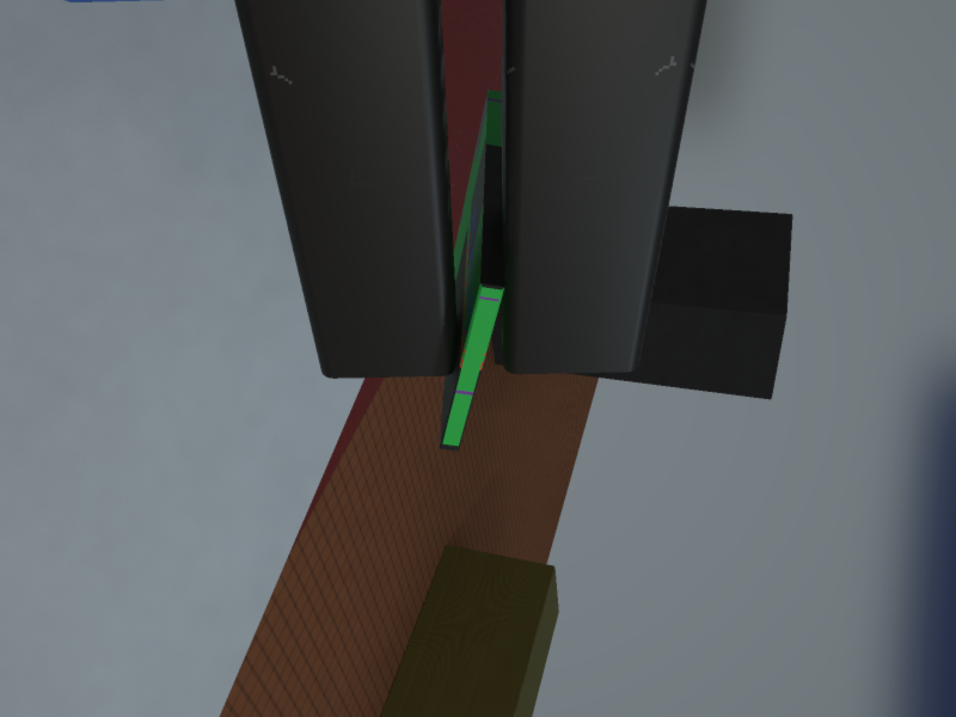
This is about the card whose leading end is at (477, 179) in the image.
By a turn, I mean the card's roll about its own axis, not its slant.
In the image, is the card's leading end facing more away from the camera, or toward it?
Away
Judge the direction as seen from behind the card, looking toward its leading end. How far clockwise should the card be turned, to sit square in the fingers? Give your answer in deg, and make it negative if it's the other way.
-11.3
